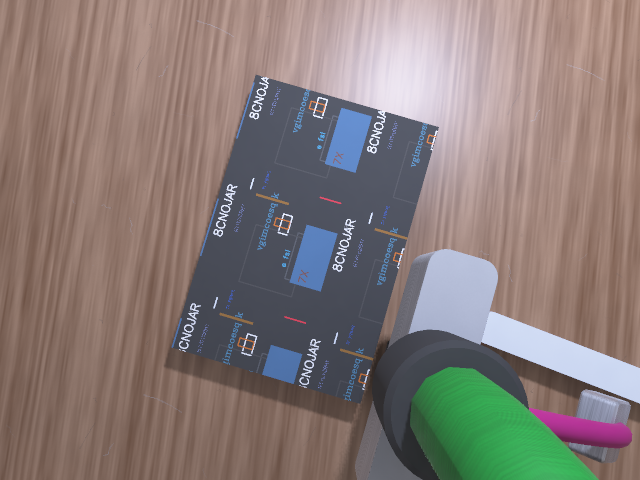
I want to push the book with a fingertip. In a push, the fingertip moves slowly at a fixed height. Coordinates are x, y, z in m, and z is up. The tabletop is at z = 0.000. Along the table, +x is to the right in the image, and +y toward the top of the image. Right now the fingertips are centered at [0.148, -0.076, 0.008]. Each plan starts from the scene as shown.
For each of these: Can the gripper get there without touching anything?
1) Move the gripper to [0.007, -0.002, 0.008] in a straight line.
No
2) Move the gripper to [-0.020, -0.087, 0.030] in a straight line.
No
